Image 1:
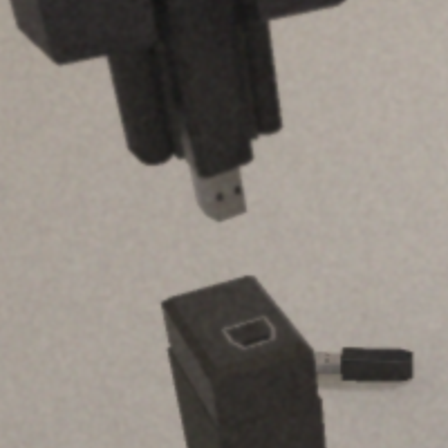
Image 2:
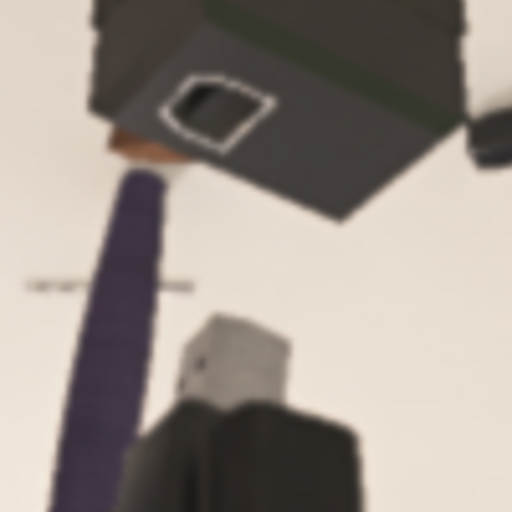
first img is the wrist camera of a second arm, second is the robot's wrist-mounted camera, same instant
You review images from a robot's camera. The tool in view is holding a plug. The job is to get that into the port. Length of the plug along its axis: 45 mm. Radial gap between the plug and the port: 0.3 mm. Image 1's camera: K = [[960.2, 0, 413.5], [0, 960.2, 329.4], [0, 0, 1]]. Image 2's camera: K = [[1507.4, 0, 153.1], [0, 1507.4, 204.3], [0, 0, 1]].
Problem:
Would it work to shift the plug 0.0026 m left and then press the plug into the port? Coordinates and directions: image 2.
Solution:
Not yet. Tilt the plug's rear end 5° right and 9° to the far side, pivoting on its leading end. Roll it 3° clockwise, as seen from its rear end. Then make that move, and guide it straight in.
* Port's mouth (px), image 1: [251, 333]
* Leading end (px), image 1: [225, 208]
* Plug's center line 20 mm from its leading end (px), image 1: [207, 115]
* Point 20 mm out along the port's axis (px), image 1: [239, 246]
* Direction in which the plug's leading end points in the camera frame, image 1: [0.01, 0.70, 0.71]
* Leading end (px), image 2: [233, 344]
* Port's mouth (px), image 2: [213, 110]
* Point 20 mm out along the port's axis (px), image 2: [207, 273]
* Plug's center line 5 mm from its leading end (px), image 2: [227, 387]
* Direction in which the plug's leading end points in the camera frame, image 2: [0.14, -0.67, 0.73]
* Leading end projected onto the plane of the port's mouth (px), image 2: [238, 114]
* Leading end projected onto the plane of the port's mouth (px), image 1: [242, 328]
